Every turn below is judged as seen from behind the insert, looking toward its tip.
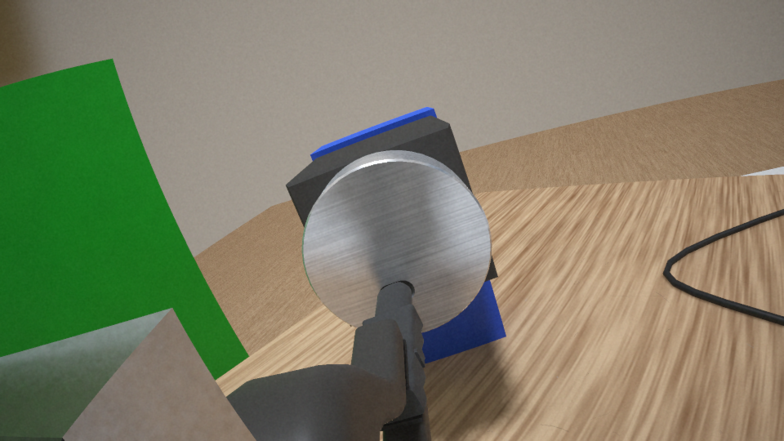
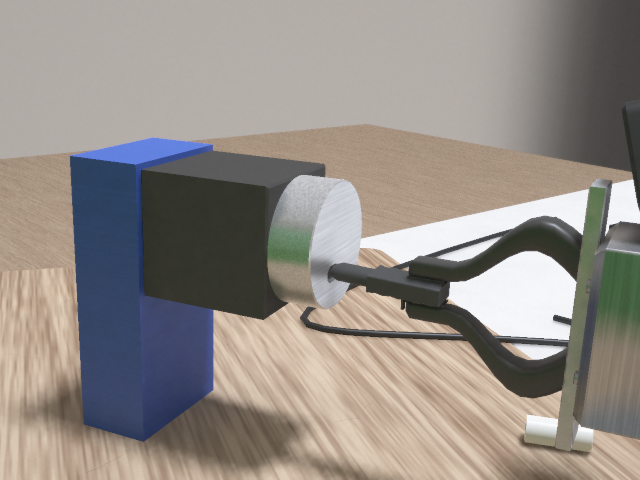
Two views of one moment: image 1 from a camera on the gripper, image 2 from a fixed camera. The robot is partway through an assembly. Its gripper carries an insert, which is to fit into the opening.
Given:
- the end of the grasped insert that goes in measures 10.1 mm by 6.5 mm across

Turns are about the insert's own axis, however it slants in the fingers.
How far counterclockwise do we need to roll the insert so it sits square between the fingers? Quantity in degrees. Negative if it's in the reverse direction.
-6
